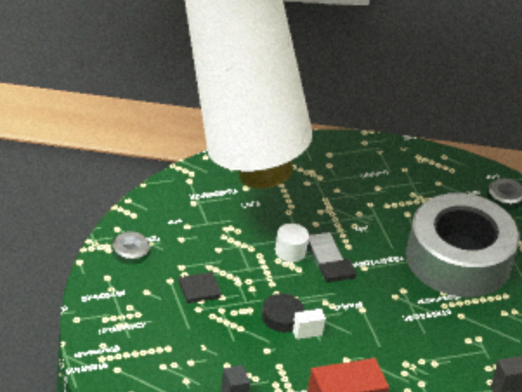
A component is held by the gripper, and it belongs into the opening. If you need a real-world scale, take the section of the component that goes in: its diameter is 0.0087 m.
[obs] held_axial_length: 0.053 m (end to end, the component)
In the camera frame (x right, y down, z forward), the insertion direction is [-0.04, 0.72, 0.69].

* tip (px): [265, 174]
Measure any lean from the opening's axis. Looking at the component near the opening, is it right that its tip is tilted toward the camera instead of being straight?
Yes
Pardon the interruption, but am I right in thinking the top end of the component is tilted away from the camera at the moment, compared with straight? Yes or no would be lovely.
Yes
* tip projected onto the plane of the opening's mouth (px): [260, 209]
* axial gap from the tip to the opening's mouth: 7.6 mm
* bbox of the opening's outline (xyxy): [437, 207, 495, 248]
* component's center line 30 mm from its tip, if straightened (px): [288, 24]
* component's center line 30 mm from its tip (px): [234, 8]
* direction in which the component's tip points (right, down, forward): [0.21, 0.82, 0.54]
